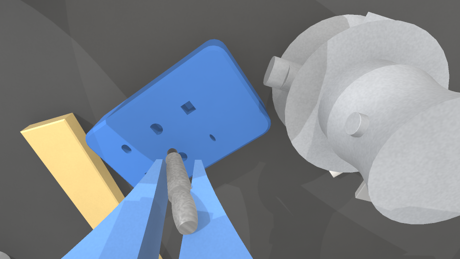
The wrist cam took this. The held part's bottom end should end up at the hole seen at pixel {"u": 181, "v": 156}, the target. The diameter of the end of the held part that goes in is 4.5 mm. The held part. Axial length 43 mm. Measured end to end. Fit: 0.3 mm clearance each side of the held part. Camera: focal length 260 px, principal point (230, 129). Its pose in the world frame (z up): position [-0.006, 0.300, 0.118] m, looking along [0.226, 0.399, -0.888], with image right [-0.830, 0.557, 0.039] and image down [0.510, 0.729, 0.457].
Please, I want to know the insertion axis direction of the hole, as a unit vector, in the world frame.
[0.00, 0.00, -1.00]

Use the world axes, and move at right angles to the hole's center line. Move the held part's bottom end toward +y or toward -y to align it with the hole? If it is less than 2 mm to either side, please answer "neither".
+y

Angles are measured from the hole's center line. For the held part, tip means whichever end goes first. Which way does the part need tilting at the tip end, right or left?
Right

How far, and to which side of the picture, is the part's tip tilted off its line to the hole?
15° to the left

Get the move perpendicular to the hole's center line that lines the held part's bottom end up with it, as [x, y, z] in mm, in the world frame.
[-0.2, 6.1, 0.0]

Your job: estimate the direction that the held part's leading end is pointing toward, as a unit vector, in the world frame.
[0.20, -0.17, -0.96]

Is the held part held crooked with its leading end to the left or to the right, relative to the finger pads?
left

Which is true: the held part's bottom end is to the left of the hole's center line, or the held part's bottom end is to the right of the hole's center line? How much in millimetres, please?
left, 4.9 mm

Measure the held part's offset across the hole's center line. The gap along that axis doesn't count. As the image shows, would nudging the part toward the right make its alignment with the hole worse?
No

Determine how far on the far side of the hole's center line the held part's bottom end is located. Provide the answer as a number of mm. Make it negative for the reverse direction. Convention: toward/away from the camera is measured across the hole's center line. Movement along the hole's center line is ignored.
-3.7

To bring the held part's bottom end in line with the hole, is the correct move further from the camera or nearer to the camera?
further

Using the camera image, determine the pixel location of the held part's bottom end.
(171, 151)

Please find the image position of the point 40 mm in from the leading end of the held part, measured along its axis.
(186, 220)

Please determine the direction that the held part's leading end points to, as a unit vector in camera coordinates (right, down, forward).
[-0.30, -0.47, 0.83]

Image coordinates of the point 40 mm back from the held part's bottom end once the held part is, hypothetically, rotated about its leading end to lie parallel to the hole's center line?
(150, 221)

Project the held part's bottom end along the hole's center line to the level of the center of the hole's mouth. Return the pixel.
(172, 147)

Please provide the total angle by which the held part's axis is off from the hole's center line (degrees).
15°
